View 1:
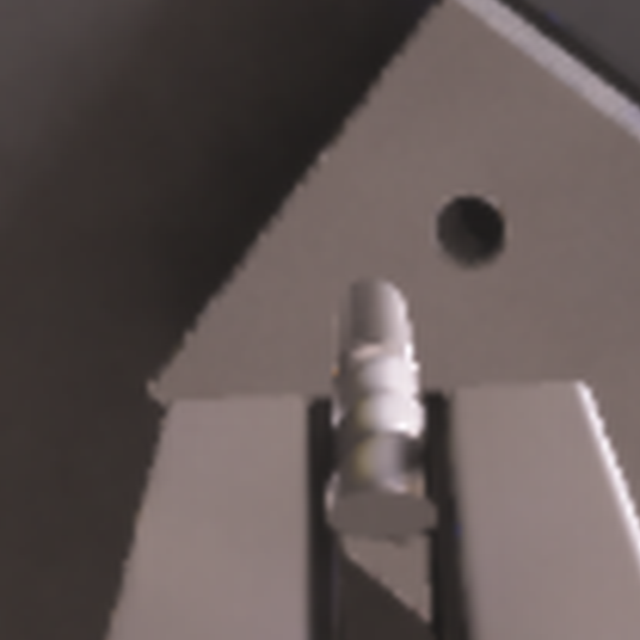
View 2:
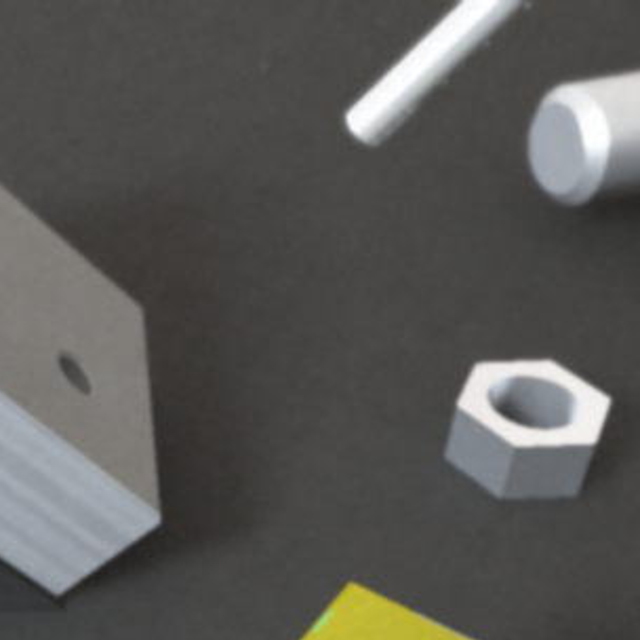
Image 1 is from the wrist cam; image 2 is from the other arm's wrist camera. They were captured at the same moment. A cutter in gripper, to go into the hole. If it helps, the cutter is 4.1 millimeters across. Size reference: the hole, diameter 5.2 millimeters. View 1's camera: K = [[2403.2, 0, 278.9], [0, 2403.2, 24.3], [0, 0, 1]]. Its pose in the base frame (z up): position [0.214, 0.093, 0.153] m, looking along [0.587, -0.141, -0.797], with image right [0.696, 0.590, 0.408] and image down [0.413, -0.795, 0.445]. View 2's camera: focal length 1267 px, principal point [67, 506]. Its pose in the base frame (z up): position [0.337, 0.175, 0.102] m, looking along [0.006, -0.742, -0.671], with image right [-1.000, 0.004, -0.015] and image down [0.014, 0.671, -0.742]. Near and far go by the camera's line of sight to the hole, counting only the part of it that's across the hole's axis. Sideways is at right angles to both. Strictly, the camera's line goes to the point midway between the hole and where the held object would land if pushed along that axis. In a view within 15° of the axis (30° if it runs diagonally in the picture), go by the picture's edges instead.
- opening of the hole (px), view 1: [469, 229]
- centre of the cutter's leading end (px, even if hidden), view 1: [371, 311]
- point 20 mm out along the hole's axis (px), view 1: [429, 259]
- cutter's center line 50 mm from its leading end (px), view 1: [379, 470]
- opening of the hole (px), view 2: [77, 373]
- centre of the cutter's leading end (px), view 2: [359, 132]
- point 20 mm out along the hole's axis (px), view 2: [218, 257]
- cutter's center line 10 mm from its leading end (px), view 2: [442, 54]
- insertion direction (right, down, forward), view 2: [-0.70, 0.53, 0.47]
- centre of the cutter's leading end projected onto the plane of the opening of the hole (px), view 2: [77, 365]
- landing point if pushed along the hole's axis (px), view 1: [457, 244]
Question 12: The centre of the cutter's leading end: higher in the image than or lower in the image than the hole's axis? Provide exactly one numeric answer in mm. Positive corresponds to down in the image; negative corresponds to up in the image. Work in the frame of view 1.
1.1
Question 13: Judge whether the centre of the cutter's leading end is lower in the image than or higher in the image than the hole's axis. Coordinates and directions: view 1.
lower
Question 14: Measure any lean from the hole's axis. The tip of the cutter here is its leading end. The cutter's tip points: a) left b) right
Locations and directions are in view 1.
a
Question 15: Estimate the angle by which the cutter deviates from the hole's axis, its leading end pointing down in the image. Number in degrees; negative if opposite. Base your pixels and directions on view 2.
3.8
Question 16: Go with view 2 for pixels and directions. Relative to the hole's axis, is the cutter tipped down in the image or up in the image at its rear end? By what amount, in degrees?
up, 3.8°
